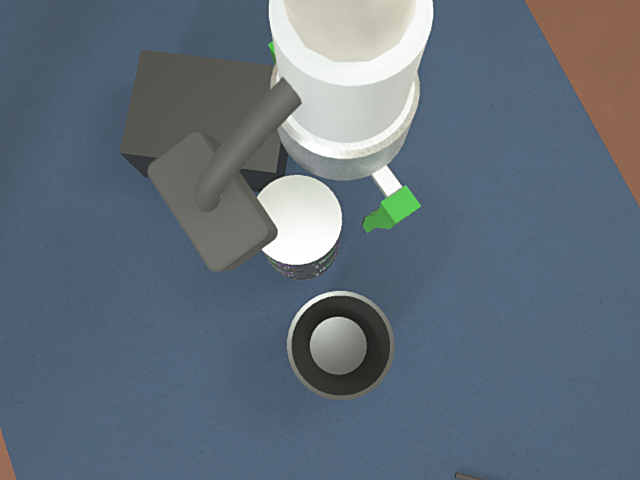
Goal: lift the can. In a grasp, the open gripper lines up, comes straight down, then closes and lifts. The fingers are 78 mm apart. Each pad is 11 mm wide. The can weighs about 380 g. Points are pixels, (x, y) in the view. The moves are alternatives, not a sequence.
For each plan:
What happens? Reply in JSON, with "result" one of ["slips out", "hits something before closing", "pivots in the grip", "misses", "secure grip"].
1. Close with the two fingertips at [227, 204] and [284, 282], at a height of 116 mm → {"result": "misses"}
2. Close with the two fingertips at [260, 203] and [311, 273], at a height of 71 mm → {"result": "secure grip"}
